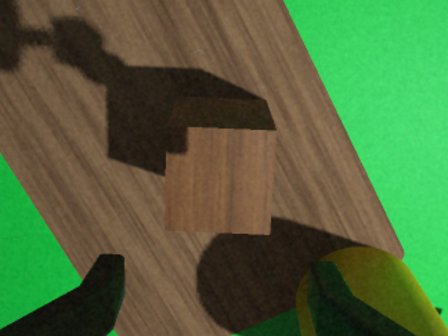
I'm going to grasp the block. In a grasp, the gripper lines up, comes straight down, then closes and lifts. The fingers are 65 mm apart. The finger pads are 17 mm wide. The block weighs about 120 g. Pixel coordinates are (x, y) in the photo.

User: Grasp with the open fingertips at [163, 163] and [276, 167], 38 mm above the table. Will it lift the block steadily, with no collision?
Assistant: Yes.
